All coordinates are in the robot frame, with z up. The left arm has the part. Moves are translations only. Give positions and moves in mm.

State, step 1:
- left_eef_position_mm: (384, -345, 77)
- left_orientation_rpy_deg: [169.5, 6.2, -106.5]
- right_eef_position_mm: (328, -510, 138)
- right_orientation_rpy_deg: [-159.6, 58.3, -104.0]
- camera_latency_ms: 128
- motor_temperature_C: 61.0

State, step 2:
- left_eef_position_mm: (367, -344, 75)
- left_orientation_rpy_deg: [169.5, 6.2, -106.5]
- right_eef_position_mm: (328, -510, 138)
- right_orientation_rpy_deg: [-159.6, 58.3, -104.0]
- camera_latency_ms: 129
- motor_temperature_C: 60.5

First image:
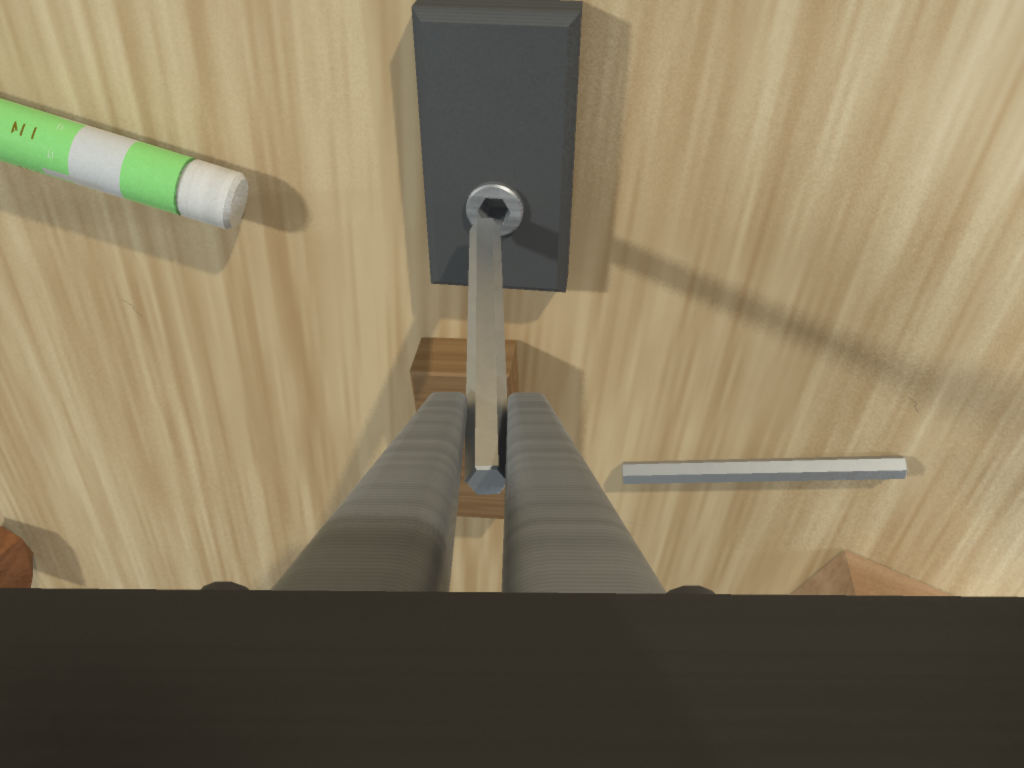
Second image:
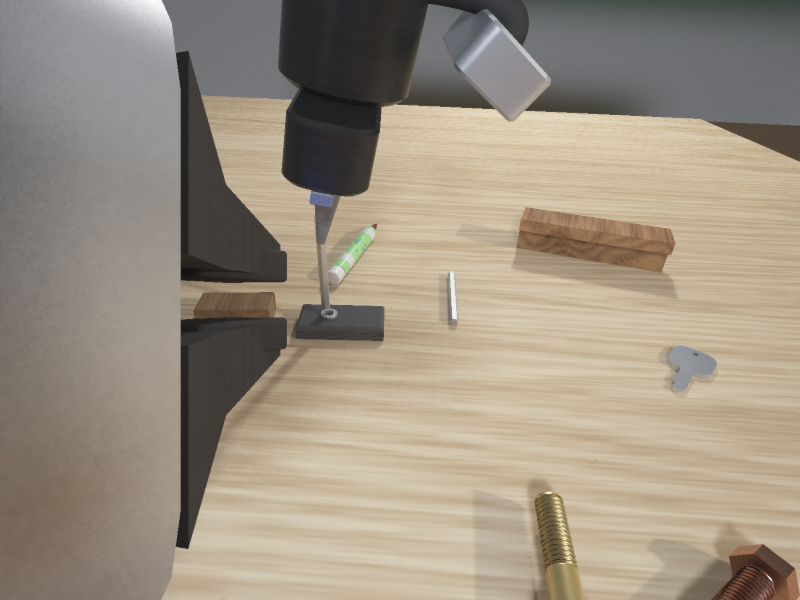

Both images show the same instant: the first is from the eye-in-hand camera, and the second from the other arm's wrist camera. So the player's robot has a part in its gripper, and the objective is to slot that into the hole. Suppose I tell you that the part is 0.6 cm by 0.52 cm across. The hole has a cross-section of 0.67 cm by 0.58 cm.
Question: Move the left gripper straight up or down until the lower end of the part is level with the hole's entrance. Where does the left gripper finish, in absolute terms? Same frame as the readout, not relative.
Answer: (367, -344, 71)
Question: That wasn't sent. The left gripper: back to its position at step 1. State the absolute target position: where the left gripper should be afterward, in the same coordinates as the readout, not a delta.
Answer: (384, -345, 77)
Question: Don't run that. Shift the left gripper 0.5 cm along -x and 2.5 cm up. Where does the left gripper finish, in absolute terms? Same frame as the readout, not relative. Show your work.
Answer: Now at (367, -344, 75)
Move by (-5, 0, 25)
x: 367 - 5 = 362
y: -344 + 0 = -344
z: 75 + 25 = 100
Answer: (362, -344, 100)
